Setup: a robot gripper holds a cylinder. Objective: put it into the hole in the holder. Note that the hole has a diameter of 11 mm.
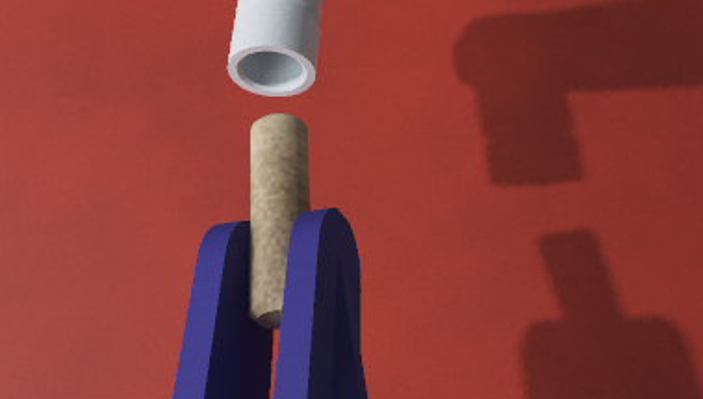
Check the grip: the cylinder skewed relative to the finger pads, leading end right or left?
Left

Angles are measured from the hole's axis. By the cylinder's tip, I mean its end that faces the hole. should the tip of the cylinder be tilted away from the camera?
no

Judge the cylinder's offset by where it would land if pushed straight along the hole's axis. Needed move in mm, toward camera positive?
-1.3 mm

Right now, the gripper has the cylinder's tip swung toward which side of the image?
Left

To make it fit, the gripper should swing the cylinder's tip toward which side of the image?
Right

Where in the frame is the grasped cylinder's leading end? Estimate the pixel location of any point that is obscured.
[279, 125]

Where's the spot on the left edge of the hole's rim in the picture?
[239, 68]

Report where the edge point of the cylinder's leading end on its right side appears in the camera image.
[300, 125]

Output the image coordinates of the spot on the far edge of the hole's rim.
[269, 89]

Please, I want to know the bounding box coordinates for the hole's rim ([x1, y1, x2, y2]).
[239, 53, 303, 89]

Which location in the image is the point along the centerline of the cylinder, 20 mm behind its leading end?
[280, 232]

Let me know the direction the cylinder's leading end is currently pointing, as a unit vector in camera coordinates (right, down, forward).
[-0.11, -0.80, 0.59]

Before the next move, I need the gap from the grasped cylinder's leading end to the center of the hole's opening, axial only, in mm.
11.5

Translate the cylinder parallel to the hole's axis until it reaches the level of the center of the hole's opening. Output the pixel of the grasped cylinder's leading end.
[285, 69]

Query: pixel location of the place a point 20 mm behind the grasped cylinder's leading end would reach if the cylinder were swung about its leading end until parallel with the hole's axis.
[266, 234]
